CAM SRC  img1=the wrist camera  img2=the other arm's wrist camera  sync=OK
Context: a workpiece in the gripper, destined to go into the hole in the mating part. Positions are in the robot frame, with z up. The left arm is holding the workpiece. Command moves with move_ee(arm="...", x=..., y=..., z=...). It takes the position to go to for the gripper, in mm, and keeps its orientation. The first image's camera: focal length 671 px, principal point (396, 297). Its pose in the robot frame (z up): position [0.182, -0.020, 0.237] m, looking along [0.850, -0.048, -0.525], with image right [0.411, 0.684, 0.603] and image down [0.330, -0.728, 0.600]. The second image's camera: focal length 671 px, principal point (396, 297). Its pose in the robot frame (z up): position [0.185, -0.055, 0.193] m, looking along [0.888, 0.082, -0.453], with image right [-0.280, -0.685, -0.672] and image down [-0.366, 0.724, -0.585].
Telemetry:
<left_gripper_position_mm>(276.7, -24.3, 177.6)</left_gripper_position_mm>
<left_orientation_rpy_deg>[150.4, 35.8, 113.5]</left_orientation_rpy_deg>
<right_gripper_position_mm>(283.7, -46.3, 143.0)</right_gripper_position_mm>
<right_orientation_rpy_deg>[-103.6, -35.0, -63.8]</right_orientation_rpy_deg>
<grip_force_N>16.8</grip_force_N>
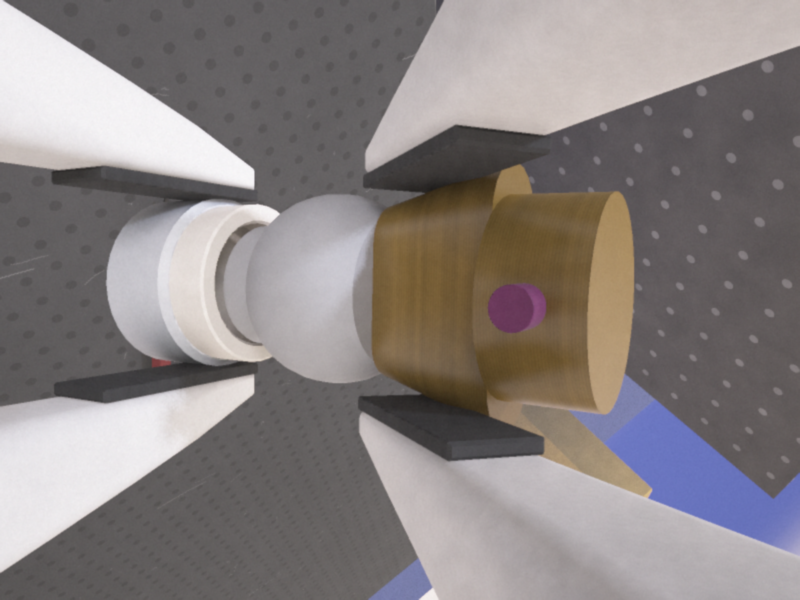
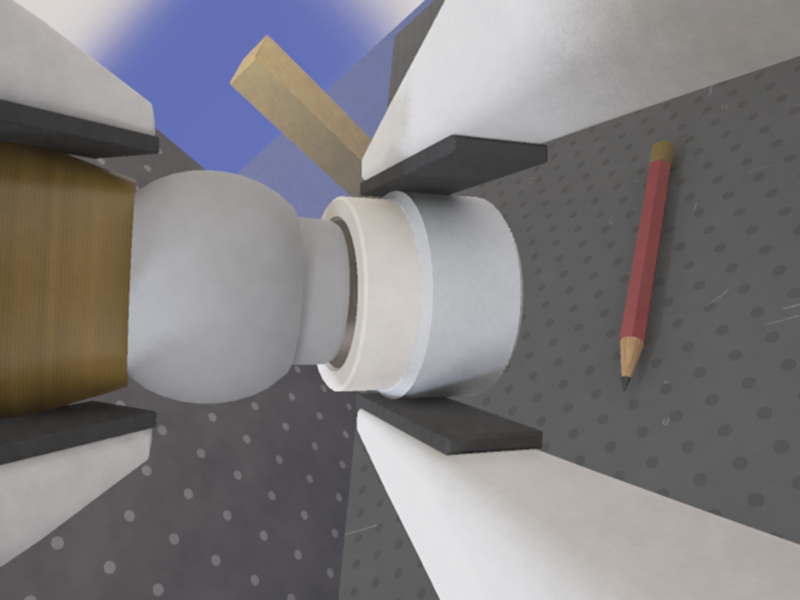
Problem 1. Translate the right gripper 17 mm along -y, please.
move_ee(arm="right", x=283.7, y=-63.3, z=143.0)

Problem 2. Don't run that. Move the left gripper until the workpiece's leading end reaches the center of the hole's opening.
move_ee(arm="left", x=276.7, y=-24.4, z=177.1)
